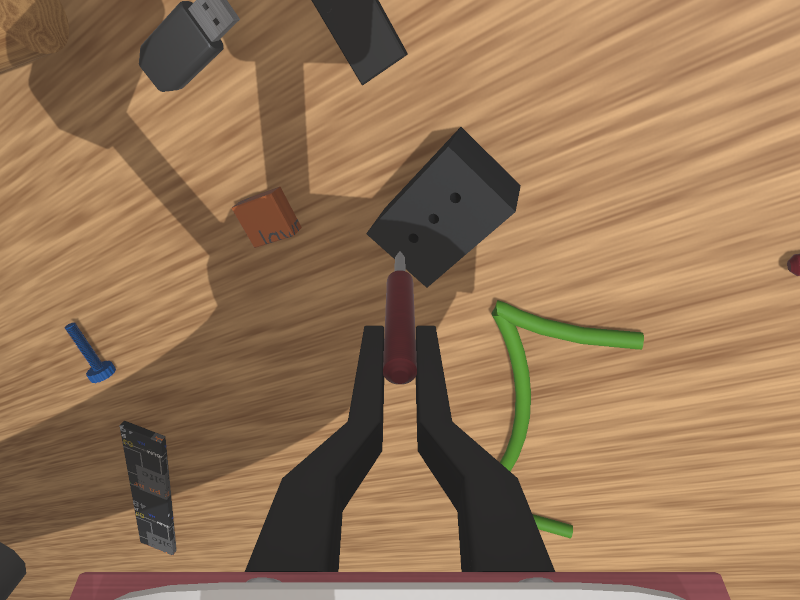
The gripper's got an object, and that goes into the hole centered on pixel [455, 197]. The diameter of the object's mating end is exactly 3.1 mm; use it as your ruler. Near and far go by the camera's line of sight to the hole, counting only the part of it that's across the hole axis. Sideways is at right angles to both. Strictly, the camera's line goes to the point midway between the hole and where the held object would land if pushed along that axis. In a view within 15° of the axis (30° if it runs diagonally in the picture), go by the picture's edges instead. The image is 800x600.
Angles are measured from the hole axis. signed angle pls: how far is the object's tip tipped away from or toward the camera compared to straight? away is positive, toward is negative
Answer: +7.7°

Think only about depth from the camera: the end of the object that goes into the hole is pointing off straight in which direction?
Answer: Away from the camera

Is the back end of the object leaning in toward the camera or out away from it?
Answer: toward

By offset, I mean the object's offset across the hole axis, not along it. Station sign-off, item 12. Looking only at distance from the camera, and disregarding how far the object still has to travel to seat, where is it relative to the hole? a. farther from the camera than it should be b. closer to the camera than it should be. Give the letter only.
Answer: a

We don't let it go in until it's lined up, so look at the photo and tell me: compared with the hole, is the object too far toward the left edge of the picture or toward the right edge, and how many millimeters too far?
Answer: Toward the left edge, 7.6 mm

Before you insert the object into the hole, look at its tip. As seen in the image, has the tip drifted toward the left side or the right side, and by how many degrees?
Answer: The left side, 13.1 degrees

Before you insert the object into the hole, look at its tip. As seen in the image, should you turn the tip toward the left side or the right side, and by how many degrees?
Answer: The right side, 13.1 degrees

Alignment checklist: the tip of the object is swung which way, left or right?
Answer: left
